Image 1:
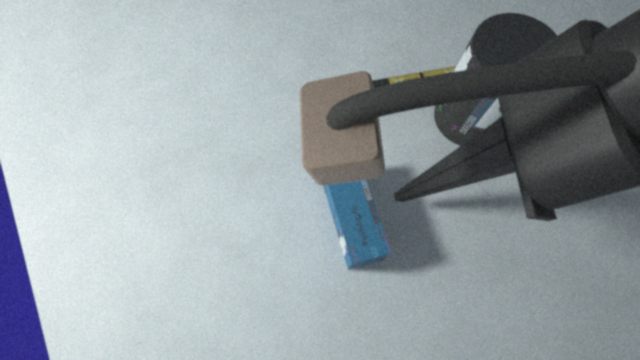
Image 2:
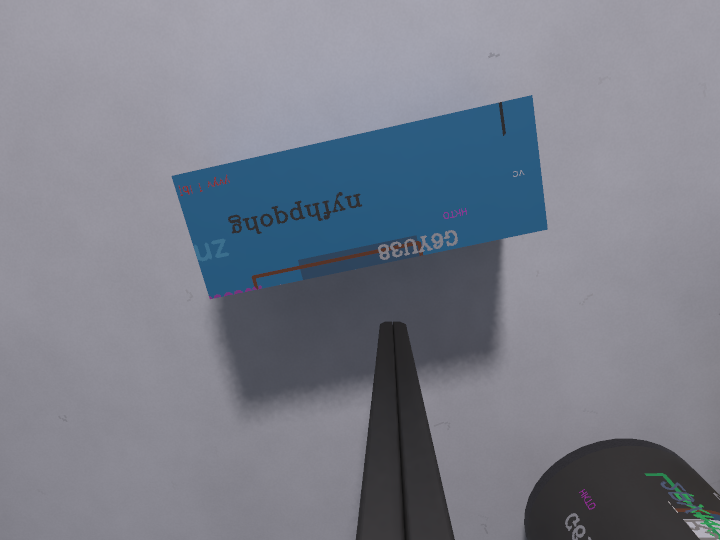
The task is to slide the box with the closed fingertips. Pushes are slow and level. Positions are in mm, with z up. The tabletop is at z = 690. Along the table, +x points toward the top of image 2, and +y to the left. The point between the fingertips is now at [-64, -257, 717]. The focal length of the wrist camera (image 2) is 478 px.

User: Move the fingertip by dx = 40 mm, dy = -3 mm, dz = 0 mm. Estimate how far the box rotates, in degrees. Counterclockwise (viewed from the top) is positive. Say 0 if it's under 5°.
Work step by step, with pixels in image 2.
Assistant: The push goes from [392, 328] to [404, 201].
In image 2, it goes mostly up.
The center of mass is at [362, 194].
The push's line passes right of the center of mass.
Pushing up, right of the center of mass, turns it counterclockwise.
Answer: 19

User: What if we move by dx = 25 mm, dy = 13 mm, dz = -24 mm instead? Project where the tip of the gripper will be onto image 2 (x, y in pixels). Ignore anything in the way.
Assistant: [353, 236]

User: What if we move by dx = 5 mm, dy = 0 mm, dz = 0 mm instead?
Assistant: [392, 315]

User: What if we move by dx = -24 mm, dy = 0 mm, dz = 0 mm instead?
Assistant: [390, 396]
